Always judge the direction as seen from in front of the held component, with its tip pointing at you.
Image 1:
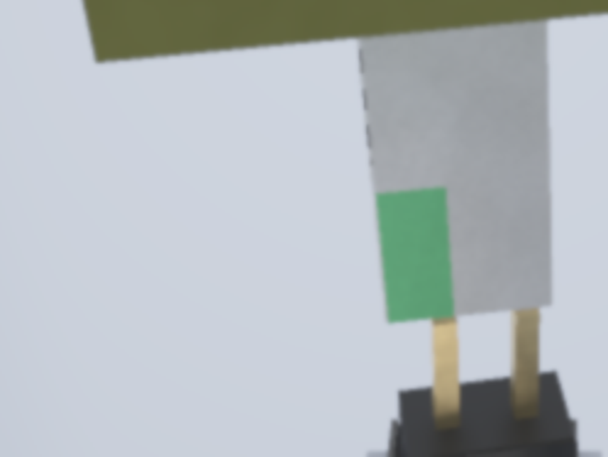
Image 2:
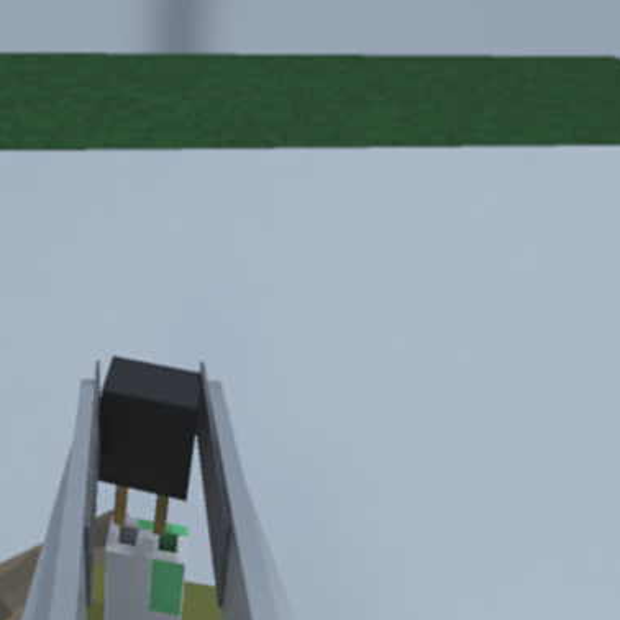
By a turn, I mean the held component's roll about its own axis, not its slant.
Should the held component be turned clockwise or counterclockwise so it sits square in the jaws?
Clockwise
